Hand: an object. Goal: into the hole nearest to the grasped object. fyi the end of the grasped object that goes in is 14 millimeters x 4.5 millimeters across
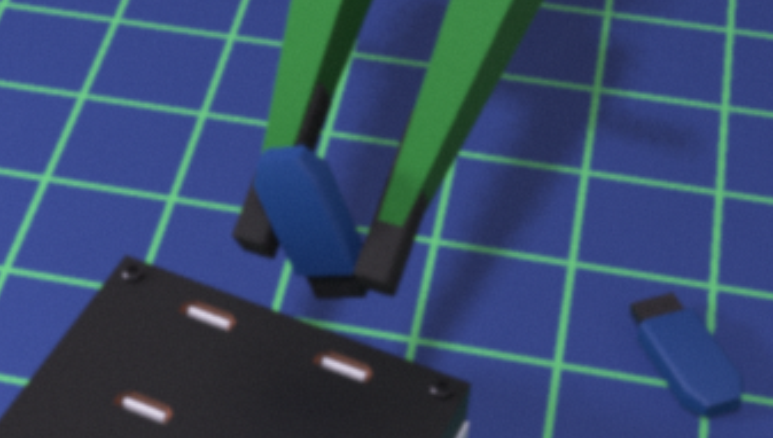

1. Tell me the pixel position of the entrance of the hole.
[344, 365]
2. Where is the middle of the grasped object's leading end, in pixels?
[343, 293]
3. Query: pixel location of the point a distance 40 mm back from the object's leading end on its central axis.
[285, 163]
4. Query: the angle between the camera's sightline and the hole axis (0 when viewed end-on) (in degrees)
41°
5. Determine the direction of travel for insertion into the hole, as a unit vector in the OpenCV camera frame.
[0.02, 0.72, 0.69]
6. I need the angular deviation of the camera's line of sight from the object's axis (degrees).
57°
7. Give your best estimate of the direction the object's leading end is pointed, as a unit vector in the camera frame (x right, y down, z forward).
[0.39, 0.79, 0.47]
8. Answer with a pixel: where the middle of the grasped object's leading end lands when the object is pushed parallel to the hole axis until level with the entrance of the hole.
[340, 345]
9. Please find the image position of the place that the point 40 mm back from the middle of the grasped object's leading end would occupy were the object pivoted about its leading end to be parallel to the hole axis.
[351, 174]
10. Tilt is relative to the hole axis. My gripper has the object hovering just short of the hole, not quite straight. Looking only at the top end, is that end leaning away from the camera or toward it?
Away from the camera.
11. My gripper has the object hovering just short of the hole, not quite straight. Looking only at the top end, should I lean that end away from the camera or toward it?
Toward the camera.
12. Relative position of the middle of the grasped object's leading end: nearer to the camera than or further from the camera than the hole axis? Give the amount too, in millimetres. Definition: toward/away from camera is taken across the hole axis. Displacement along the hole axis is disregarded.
Further, 6.5 mm
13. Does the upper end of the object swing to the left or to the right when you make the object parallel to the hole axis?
Right
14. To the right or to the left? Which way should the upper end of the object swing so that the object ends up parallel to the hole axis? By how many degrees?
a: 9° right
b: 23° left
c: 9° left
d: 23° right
d
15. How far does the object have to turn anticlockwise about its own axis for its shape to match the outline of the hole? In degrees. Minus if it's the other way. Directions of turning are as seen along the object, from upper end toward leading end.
-3
